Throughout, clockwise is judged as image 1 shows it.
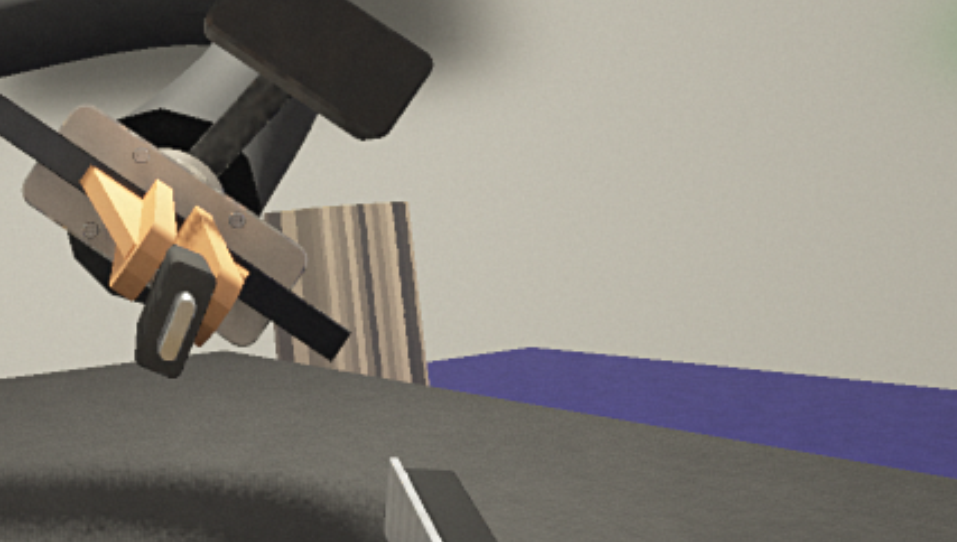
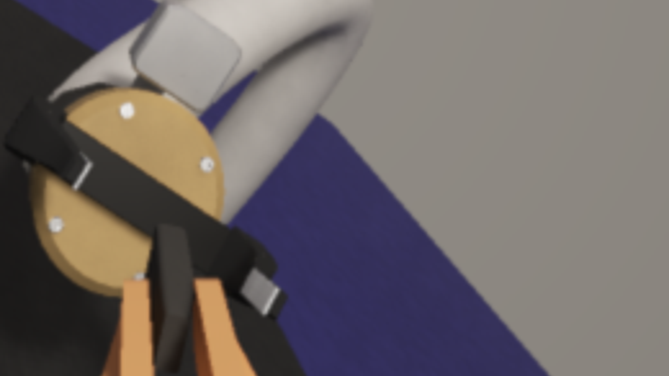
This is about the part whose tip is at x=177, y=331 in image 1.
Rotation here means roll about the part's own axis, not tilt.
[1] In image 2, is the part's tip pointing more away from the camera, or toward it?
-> away
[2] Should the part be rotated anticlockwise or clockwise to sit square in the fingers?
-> clockwise
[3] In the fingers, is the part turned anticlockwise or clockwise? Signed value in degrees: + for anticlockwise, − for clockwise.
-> 12
